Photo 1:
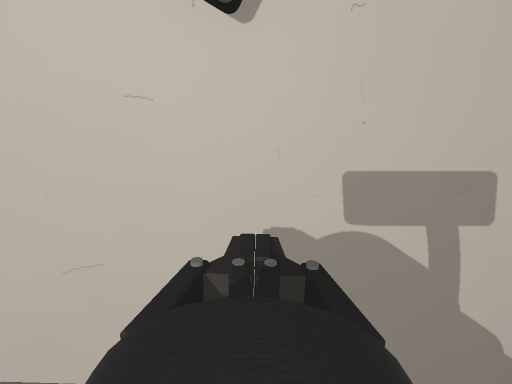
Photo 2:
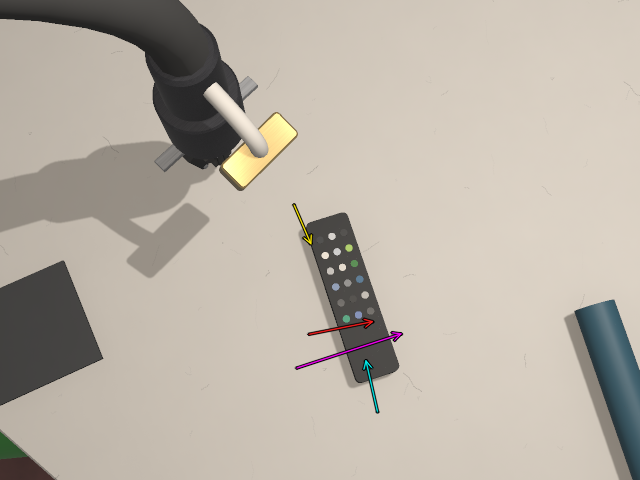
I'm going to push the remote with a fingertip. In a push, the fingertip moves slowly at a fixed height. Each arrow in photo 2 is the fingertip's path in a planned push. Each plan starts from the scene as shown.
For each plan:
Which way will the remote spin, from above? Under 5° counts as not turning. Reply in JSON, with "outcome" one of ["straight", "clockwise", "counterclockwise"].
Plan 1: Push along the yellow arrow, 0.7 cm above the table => {"outcome": "straight"}
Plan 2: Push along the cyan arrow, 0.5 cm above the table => {"outcome": "straight"}
